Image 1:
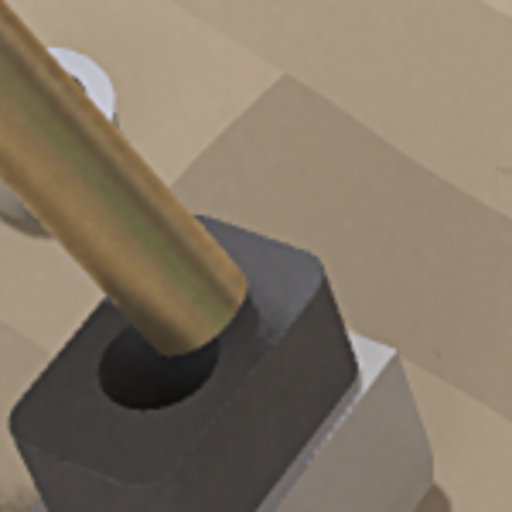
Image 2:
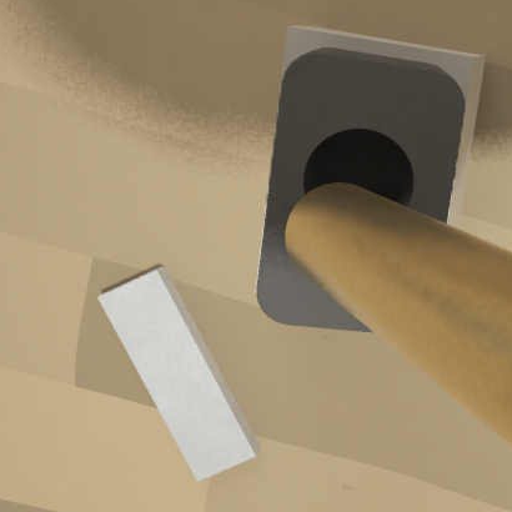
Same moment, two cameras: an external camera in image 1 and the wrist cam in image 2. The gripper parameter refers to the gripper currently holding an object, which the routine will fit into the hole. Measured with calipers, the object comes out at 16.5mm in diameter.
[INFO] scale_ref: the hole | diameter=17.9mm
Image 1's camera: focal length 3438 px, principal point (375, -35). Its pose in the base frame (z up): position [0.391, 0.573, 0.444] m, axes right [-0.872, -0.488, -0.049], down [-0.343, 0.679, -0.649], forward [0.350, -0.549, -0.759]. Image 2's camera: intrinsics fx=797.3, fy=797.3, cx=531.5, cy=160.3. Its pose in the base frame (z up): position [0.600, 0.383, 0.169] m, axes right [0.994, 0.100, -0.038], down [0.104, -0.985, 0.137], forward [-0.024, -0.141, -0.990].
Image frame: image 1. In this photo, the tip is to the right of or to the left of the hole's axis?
Right

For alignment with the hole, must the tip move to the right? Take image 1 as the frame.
No

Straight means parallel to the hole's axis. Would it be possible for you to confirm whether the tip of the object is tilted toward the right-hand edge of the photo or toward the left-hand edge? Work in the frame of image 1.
It is tilted toward the right-hand edge.

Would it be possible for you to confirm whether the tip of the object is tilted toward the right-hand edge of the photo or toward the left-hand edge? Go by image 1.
It is tilted toward the right-hand edge.

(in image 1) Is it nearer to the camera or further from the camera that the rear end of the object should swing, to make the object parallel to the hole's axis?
Nearer

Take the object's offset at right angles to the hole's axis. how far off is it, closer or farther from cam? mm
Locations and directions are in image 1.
farther, 2.9 mm
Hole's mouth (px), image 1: (158, 361)
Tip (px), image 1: (199, 310)
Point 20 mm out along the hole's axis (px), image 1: (119, 267)
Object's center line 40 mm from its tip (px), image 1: (29, 121)
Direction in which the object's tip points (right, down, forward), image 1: [0.55, 0.69, 0.46]
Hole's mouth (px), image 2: (359, 182)
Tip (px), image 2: (336, 232)
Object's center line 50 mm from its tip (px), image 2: (483, 321)
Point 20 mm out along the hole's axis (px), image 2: (354, 210)
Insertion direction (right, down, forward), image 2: [-0.18, -0.17, 0.97]
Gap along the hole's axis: 3.2 mm
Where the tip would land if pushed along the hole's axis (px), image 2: (337, 227)
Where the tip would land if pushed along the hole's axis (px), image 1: (205, 325)
